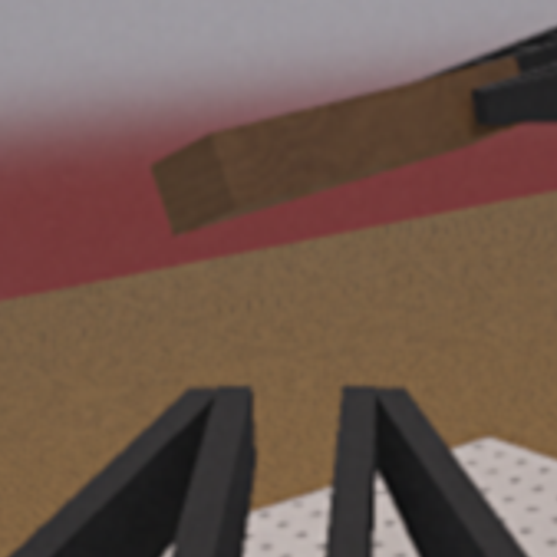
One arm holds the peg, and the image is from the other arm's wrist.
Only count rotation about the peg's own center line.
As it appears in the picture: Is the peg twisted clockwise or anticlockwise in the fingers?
anticlockwise

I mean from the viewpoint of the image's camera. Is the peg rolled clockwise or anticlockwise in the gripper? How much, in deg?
anticlockwise, 16°

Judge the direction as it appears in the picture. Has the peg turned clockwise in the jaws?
no

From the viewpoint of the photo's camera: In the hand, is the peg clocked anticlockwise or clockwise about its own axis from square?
anticlockwise
